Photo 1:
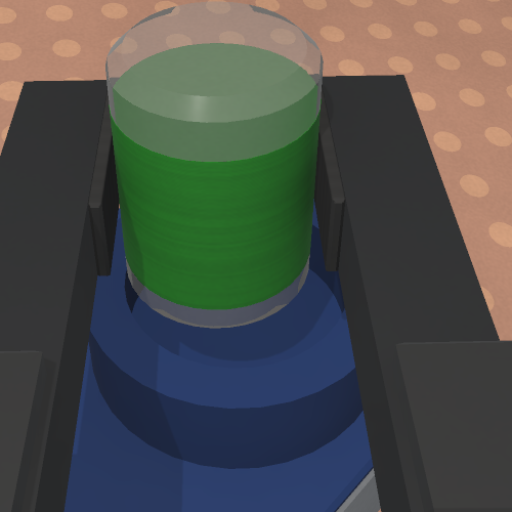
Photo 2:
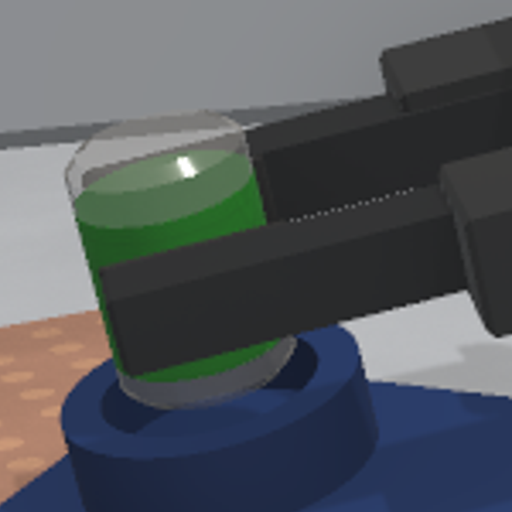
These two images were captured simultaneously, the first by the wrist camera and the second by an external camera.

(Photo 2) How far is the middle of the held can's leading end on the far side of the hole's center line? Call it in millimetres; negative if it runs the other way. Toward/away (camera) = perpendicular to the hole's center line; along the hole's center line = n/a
-2.7
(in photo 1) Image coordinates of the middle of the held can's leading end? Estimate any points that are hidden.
(218, 266)
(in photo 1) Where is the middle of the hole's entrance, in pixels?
(236, 276)
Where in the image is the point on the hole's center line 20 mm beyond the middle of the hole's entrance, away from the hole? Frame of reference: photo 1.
(236, 169)
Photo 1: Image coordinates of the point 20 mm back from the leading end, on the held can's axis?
(216, 156)
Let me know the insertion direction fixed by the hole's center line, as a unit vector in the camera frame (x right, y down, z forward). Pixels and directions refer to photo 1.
[0.01, 0.81, 0.58]
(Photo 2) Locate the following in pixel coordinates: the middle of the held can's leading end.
(210, 373)
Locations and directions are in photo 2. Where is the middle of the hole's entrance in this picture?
(209, 382)
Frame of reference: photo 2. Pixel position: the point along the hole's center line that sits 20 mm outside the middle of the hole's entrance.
(177, 258)
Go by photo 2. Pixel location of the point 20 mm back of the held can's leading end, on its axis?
(178, 248)
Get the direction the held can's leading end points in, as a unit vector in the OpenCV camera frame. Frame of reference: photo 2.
[0.21, 0.90, 0.38]
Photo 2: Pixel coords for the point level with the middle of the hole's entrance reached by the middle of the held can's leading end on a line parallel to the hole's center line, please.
(214, 389)
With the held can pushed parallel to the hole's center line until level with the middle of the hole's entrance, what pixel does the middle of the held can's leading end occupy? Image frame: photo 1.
(218, 279)
